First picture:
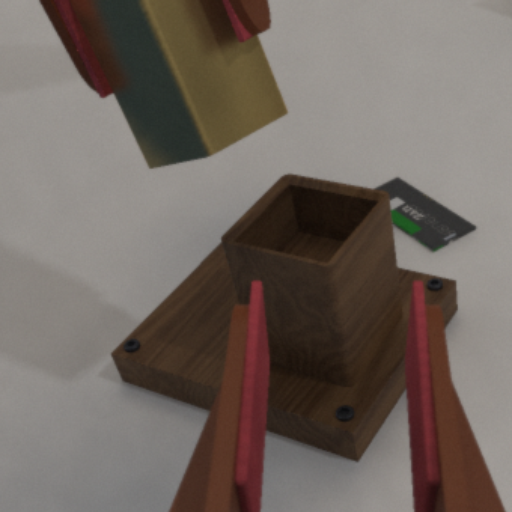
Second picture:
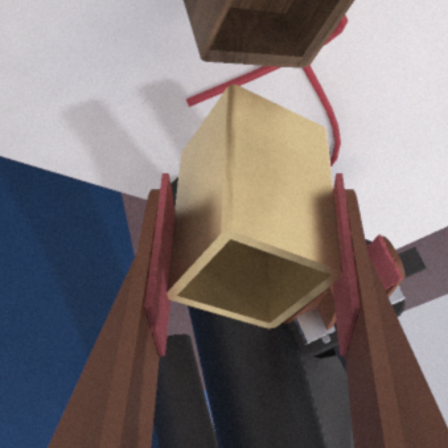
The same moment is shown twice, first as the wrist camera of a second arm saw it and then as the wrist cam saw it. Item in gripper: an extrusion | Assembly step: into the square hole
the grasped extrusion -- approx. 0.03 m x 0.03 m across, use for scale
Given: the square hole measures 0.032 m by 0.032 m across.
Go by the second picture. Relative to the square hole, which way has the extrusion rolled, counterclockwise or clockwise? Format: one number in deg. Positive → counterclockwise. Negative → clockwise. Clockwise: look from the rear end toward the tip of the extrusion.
-9.4
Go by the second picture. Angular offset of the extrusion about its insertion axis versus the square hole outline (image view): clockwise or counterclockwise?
clockwise
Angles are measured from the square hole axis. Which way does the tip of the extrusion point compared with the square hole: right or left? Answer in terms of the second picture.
Right
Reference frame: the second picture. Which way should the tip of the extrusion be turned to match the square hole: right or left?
Left
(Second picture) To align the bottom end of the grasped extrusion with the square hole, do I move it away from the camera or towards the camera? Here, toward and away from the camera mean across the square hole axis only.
towards
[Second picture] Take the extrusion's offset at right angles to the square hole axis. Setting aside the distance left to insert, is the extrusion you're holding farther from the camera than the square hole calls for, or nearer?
Farther
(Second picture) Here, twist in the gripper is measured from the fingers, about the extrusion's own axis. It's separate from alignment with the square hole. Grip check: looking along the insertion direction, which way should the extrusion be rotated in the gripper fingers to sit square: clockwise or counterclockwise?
Counterclockwise
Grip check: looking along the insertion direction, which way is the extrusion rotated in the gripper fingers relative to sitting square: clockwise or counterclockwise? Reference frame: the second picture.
Clockwise
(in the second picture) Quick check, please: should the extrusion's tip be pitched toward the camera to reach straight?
Yes
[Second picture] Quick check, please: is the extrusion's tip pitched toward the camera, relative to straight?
No
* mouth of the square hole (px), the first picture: [305, 216]
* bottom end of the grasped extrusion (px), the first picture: [218, 140]
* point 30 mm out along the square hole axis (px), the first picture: [287, 124]
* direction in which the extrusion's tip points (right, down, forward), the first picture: [0.36, 0.84, 0.40]
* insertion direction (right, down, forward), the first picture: [0.14, 0.72, 0.68]
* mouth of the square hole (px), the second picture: [282, 18]
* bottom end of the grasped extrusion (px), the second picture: [252, 143]
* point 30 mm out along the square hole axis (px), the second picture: [315, 105]
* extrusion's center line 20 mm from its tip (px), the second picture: [252, 199]
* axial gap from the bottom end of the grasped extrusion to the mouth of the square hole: 31.6 mm
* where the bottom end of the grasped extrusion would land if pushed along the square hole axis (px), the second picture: [223, 53]
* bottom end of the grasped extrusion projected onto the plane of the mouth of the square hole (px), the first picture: [243, 237]
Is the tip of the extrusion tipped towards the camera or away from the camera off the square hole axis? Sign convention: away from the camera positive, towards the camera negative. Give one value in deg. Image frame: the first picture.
-19.4
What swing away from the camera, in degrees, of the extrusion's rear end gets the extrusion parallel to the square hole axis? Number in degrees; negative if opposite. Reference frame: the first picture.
-19.4
